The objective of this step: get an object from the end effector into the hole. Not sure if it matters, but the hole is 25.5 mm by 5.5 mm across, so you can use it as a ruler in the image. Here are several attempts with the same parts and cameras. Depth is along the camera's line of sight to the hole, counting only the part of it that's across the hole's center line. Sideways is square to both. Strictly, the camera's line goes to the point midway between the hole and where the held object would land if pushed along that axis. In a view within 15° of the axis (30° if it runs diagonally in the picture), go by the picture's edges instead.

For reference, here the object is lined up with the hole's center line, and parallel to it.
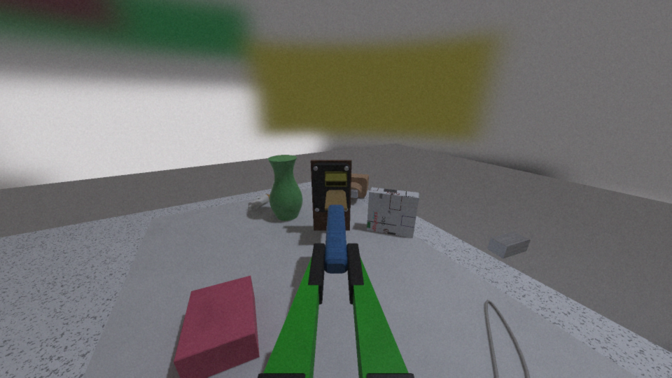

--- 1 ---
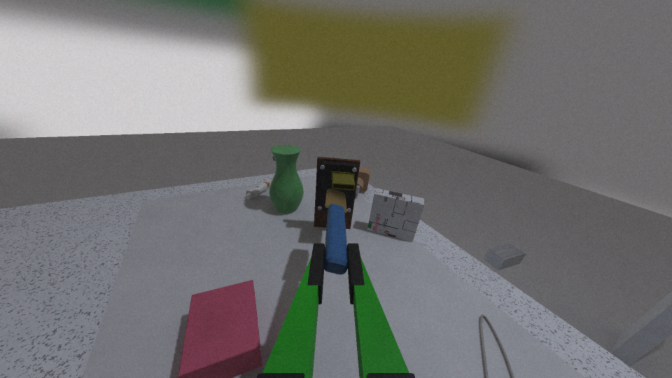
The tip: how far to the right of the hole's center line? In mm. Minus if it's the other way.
-9.5
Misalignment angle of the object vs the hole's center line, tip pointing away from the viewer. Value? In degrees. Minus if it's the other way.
6
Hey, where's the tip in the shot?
(335, 190)
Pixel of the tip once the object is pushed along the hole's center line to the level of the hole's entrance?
(335, 185)
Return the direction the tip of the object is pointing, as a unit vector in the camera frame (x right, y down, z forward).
[0.00, -0.37, 0.93]

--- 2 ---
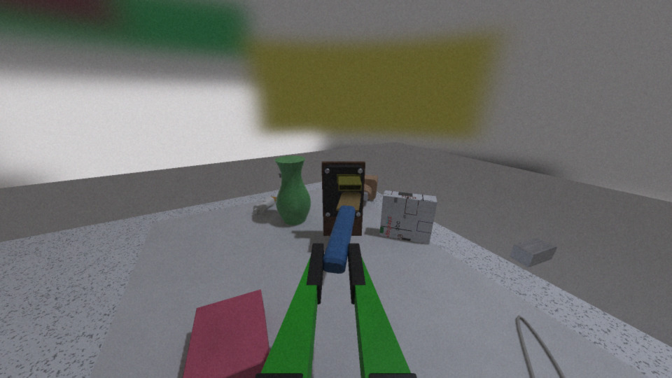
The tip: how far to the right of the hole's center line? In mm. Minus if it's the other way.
1.4
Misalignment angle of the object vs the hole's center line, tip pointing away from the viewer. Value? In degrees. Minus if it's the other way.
3
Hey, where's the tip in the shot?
(352, 192)
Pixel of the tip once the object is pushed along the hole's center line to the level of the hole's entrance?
(351, 190)
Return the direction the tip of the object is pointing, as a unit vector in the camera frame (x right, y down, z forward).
[0.16, -0.35, 0.92]

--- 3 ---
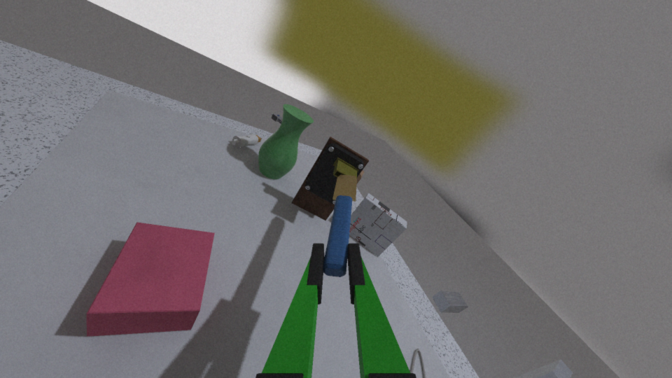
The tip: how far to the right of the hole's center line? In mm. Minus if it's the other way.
2.7
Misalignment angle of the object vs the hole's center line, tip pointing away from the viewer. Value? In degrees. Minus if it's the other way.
-3
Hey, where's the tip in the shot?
(347, 175)
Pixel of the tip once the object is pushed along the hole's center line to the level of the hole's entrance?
(347, 175)
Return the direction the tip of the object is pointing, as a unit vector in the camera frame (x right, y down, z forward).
[0.11, -0.53, 0.84]

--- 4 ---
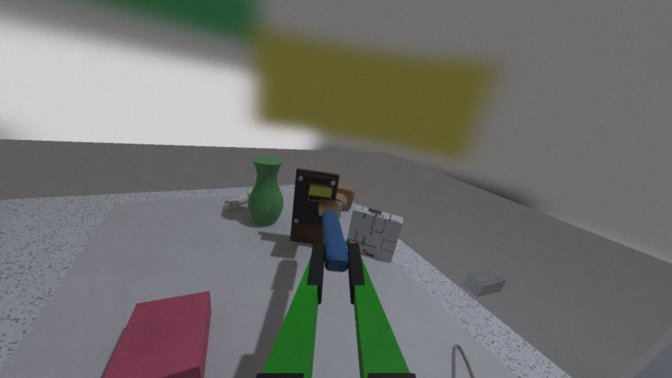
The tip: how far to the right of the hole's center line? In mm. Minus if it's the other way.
10.1
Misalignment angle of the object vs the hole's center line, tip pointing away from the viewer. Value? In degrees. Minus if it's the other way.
7
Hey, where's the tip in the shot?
(327, 200)
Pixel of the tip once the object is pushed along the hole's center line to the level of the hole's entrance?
(327, 199)
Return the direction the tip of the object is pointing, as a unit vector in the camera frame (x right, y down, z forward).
[-0.09, -0.27, 0.96]

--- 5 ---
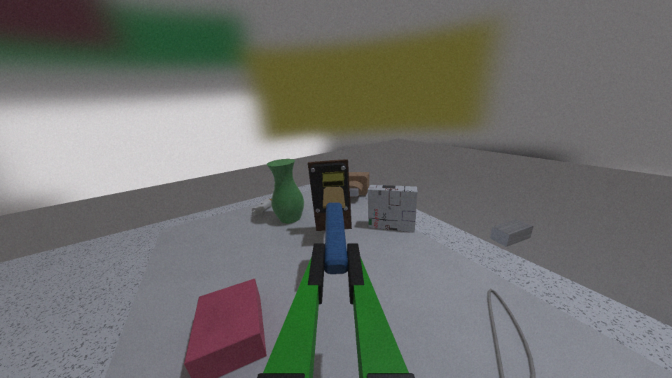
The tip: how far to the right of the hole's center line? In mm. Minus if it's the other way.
0.3
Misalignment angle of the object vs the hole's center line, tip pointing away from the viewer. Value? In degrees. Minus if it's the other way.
-2
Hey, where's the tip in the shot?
(333, 187)
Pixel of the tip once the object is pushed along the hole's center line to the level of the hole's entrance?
(333, 179)
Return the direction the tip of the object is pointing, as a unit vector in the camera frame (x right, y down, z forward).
[-0.03, -0.41, 0.91]

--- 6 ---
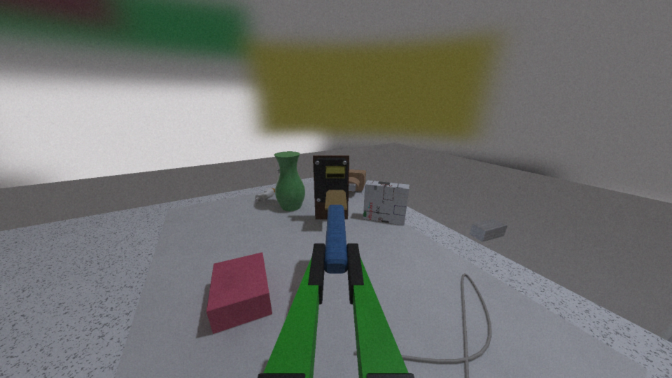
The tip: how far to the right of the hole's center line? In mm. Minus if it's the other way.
0.9
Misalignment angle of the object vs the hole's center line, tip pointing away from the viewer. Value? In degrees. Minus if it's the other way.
0
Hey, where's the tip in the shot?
(335, 190)
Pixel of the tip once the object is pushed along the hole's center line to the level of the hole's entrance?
(335, 173)
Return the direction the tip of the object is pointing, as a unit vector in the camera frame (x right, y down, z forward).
[0.00, -0.37, 0.93]

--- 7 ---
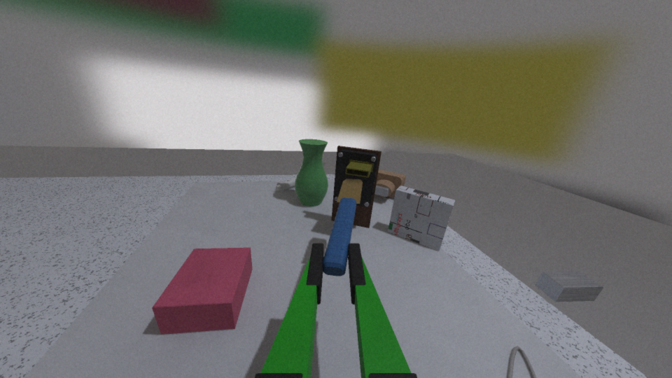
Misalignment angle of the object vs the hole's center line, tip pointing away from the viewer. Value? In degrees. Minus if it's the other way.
-5
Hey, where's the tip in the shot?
(353, 179)
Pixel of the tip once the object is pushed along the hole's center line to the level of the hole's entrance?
(355, 176)
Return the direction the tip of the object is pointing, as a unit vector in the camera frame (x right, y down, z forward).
[0.17, -0.49, 0.86]
